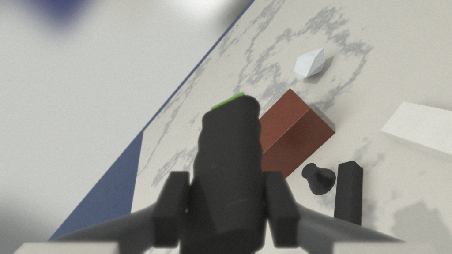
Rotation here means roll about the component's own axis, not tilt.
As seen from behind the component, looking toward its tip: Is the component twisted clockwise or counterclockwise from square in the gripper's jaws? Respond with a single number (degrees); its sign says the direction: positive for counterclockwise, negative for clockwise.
32

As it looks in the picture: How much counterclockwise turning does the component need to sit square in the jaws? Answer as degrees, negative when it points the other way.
-32

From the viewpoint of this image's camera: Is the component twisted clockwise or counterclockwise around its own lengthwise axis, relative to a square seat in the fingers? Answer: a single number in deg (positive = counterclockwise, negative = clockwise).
32
